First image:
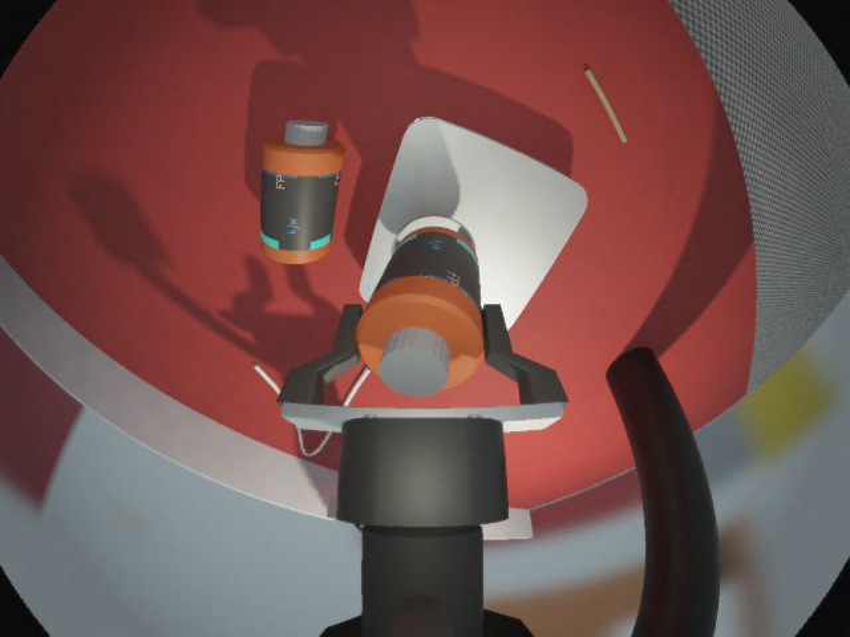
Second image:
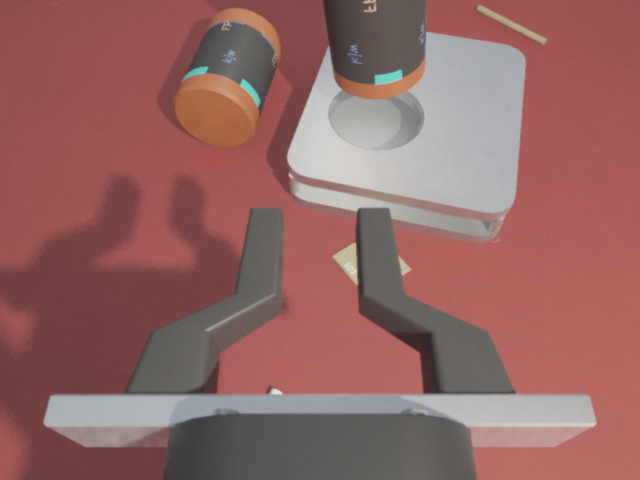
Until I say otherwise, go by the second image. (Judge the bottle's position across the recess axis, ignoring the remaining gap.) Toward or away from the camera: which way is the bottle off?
Away from the camera
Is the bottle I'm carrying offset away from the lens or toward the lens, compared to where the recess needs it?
It's offset away from the lens.
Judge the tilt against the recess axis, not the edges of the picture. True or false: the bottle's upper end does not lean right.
true
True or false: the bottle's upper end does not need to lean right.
false
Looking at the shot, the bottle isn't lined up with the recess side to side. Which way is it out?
Left
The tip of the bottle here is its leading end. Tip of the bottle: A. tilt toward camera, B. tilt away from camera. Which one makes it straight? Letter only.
B
